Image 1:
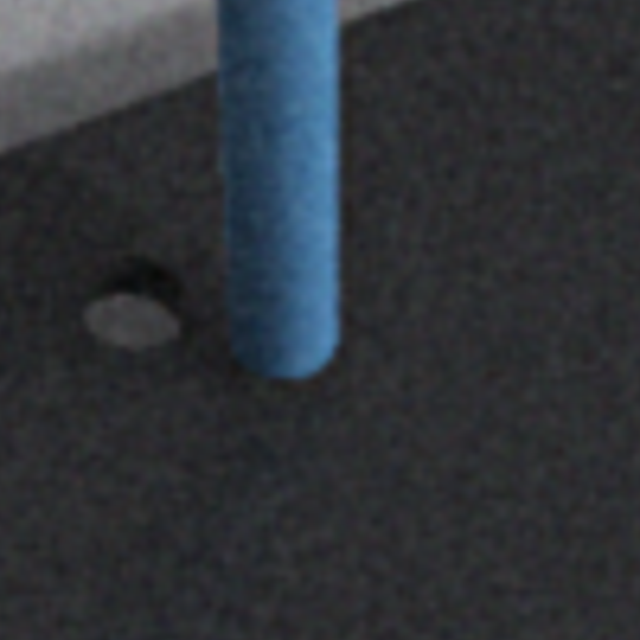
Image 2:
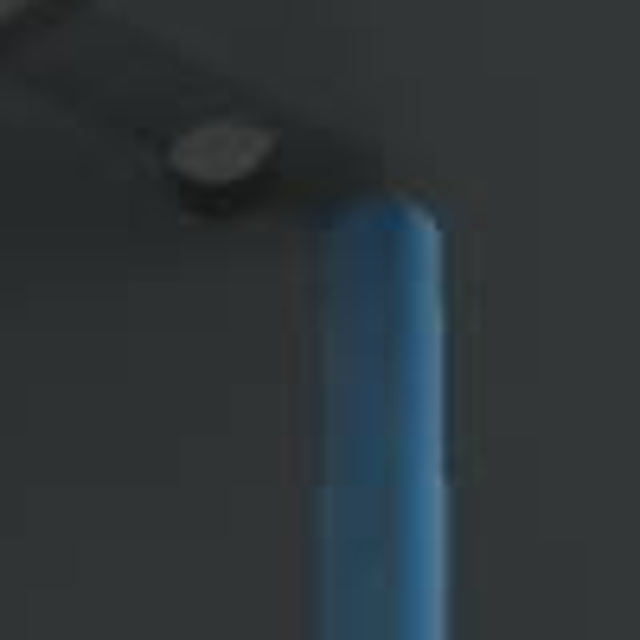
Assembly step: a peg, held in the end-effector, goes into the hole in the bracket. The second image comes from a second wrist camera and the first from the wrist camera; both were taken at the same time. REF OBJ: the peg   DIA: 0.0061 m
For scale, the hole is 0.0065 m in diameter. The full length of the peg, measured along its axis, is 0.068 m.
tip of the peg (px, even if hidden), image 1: (283, 341)
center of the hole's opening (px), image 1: (134, 301)
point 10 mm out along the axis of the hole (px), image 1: (150, 196)
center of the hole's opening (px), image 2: (224, 171)
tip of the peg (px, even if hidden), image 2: (384, 236)
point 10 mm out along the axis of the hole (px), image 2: (244, 277)
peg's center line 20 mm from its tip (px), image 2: (384, 461)
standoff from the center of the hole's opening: 2.4 mm
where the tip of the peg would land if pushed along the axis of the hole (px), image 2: (378, 211)
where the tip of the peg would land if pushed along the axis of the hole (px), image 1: (277, 365)
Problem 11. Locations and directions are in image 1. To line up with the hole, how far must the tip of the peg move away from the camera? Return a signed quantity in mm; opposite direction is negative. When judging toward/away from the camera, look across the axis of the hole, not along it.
2.6
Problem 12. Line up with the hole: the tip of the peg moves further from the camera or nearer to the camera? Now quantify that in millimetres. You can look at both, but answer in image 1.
further, 2.6 mm
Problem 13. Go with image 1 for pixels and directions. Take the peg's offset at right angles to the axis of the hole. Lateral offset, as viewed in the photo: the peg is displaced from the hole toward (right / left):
Right
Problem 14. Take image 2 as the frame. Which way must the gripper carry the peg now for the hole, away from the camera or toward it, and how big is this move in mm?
Toward the camera, 4.8 mm.
